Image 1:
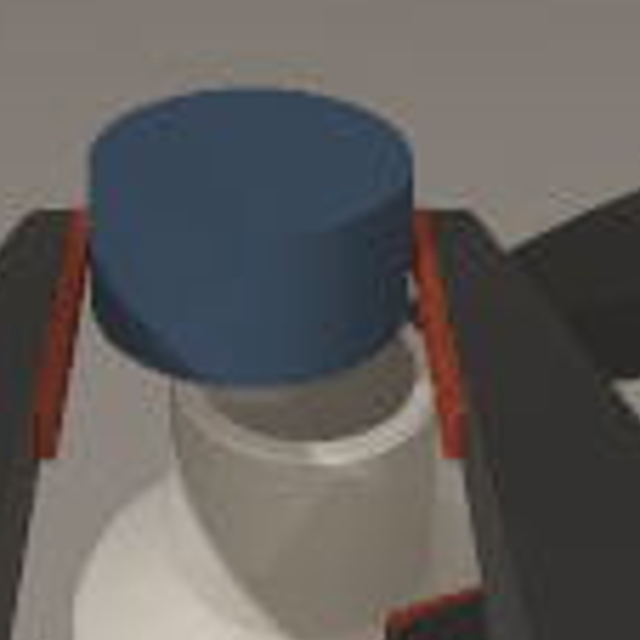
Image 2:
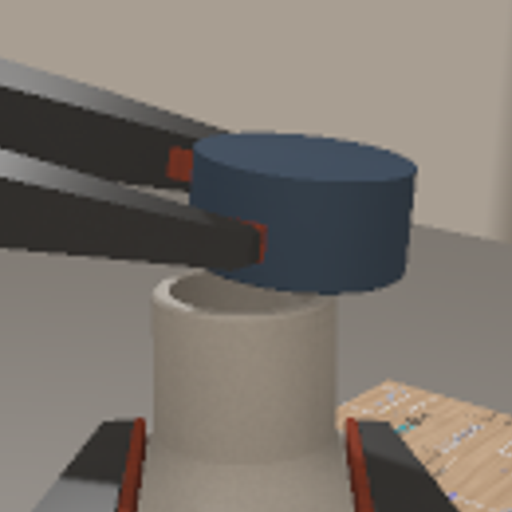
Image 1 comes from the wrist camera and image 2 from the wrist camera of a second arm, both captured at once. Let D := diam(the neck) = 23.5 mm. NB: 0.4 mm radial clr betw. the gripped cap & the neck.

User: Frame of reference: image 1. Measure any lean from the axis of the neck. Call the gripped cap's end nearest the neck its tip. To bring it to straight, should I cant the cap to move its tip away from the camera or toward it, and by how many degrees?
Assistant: Tip away from the camera, 6°
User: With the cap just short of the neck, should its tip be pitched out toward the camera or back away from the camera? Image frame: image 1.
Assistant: Back away from the camera
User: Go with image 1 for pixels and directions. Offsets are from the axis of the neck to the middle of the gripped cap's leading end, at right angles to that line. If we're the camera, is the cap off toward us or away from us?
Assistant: away from us
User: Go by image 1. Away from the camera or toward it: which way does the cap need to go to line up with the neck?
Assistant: toward
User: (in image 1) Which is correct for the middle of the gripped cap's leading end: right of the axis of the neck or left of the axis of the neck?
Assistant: Left
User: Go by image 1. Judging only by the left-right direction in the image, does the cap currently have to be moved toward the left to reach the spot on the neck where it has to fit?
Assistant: No
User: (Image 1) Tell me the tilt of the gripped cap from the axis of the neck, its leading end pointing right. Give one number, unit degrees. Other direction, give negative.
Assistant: 1
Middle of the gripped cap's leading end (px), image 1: [250, 297]
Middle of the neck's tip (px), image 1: [305, 365]
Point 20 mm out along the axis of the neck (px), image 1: [312, 165]
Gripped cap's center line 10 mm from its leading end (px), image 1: [250, 194]
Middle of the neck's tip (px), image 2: [244, 289]
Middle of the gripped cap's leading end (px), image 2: [295, 259]
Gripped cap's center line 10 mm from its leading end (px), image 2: [302, 183]
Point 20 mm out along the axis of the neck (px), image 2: [243, 134]
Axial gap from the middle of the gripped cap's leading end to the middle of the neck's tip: 3.3 mm
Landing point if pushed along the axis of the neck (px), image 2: [295, 284]
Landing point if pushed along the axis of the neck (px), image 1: [249, 328]
